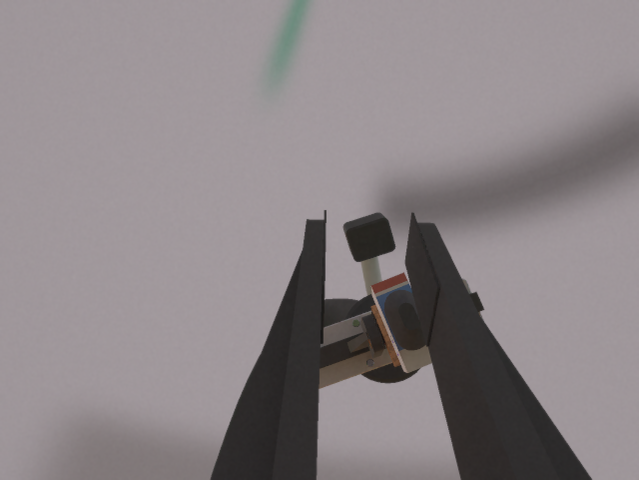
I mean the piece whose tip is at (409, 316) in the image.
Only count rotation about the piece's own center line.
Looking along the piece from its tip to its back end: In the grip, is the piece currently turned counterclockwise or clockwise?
counterclockwise

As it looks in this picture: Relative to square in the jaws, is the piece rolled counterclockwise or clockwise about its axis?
counterclockwise

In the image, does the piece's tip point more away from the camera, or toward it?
toward
